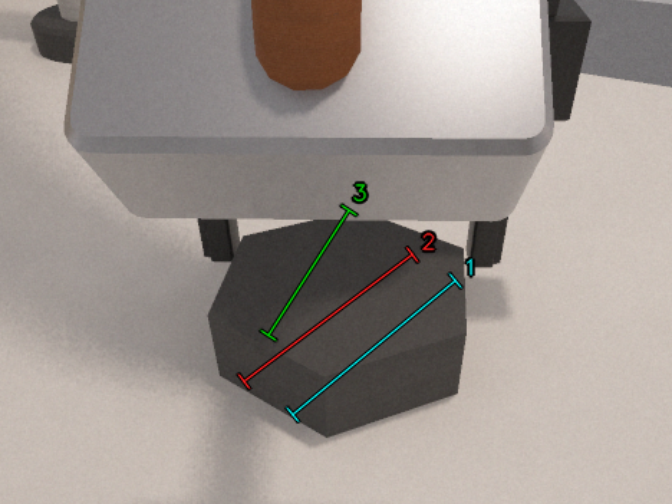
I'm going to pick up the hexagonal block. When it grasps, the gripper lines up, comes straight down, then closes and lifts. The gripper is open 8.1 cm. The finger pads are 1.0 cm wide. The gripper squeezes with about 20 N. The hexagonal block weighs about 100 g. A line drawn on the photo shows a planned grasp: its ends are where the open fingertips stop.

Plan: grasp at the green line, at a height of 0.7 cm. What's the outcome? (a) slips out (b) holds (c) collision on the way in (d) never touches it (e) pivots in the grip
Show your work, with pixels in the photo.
Open fingertips: [268, 335] and [349, 210]
Way in: a finger hits the hexagonal block at [243, 291].
Answer: c
